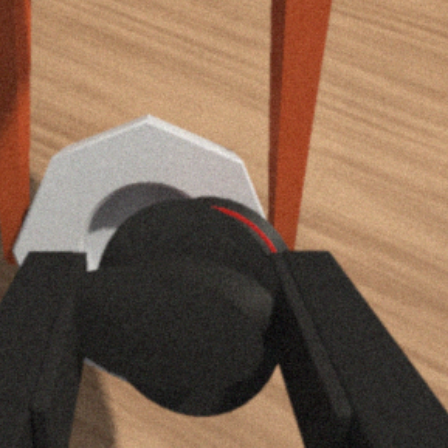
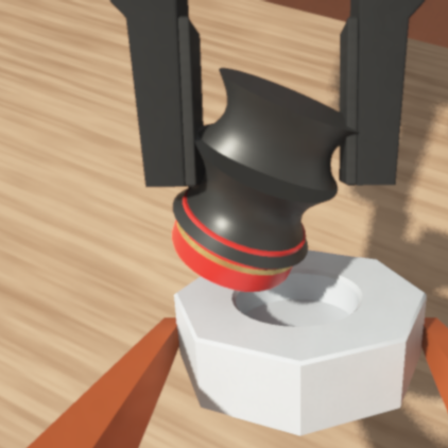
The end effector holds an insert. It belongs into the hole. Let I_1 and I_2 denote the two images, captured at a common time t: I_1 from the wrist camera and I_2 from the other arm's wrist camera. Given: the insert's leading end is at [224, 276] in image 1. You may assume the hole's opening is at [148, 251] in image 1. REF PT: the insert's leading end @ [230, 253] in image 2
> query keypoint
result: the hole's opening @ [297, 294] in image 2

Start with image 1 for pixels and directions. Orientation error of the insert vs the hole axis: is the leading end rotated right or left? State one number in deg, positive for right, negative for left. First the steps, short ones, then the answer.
Leading end at [224, 276]
30 mm back along its center line: [176, 307]
If it were straight, that would be at [248, 349]
The difference has a component of 64.8 px left
At about 6.14 px/mm, that's 64.8 / 6.14 = 10.6 mm
Its tail end leans asin(10.6 / 30) = 21° that way, so its leading end points right
Answer: 21
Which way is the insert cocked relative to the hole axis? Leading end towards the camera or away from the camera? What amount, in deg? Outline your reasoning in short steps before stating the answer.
Leading end at [224, 276]
30 mm back along its center line: [176, 307]
If it were straight, that would be at [248, 349]
The difference has a component of 41.1 px towards the camera
At about 6.17 px/mm, that's 41.1 / 6.17 = 6.7 mm
Its tail end leans asin(6.7 / 30) = 13° that way, so its leading end points away from the camera
Answer: Away, 13°
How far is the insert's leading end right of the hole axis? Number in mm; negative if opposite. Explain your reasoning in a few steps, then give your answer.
Leading end at [224, 276], hole at [148, 251]
Gap along the axis ≈ 10.9 mm
Pushed straight in, it lands at [218, 258]
Its miss has a component of 68.0 px right
Scale that way ≈ 4.17 px/mm
Offset = 68.0 / 4.17 = 16.3 mm
Answer: 16.3
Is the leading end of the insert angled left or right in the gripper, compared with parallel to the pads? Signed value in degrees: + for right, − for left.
22
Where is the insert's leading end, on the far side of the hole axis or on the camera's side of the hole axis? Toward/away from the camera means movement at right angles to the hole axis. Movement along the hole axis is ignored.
Far side
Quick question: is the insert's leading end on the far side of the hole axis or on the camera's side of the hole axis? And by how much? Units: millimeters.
Far side, 3.6 mm
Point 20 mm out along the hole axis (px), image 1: [146, 285]
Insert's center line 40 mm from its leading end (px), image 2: [290, 107]
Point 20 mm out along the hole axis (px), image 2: [297, 220]
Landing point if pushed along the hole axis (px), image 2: [232, 292]
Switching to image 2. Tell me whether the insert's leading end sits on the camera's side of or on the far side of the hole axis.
Far side
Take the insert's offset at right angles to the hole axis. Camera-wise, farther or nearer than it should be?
Farther
